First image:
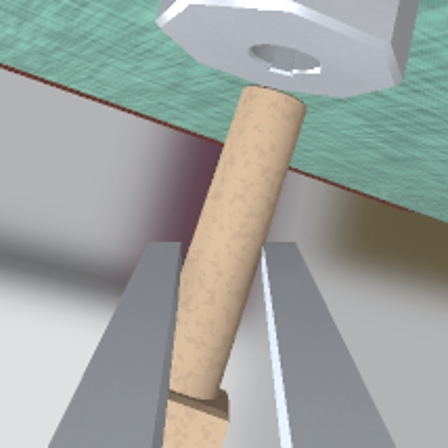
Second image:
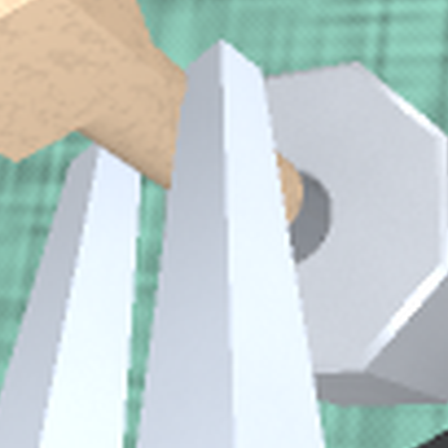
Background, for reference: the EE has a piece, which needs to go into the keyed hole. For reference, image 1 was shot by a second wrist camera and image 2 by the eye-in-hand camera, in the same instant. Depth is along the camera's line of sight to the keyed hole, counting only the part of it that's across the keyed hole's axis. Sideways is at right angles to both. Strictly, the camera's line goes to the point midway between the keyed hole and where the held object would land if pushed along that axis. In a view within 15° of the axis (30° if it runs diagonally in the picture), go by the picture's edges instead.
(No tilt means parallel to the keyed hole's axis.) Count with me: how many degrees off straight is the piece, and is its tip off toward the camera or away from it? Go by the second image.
2 degrees, away from the camera.

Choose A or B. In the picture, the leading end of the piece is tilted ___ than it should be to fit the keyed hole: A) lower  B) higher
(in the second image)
A
